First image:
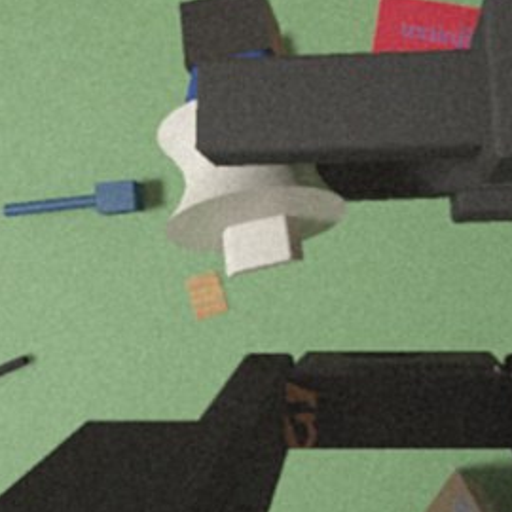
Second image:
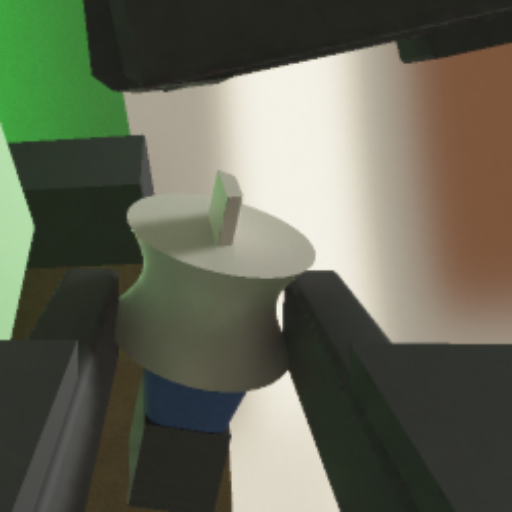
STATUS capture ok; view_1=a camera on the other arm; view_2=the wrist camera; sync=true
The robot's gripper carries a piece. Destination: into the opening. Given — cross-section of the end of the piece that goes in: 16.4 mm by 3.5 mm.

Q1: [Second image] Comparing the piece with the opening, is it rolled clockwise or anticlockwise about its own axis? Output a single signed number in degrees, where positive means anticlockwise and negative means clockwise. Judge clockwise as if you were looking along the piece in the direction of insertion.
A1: -5
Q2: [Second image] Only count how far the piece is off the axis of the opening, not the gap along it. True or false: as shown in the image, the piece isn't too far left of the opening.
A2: True
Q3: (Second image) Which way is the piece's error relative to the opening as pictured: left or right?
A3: Right
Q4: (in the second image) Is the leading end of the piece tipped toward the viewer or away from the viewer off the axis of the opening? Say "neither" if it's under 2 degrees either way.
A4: Toward
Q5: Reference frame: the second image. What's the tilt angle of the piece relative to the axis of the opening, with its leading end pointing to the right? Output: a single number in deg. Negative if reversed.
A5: 18
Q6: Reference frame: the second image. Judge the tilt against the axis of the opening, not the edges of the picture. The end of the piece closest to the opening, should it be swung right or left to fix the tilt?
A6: It should be swung left.
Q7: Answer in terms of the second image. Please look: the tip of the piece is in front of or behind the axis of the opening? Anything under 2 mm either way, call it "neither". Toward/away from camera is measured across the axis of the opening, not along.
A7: Behind
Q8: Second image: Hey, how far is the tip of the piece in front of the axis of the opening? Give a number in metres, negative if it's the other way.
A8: -0.0241
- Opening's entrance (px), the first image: (381, 355)
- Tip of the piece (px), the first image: (264, 267)
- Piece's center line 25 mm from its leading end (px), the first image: (250, 158)
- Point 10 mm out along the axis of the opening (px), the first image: (381, 308)
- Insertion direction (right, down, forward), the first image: [0.00, 0.99, -0.10]
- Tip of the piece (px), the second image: (230, 184)
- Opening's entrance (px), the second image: (165, 88)
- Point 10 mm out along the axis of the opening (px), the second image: (173, 151)
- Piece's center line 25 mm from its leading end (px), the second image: (205, 302)
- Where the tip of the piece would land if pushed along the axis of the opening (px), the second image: (219, 84)
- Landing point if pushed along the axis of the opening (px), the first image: (262, 363)
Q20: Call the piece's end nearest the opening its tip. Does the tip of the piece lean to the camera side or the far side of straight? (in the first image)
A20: It leans to the camera side, by 19°.
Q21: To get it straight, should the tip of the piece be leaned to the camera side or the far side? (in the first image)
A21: Lean it 19° to the far side.
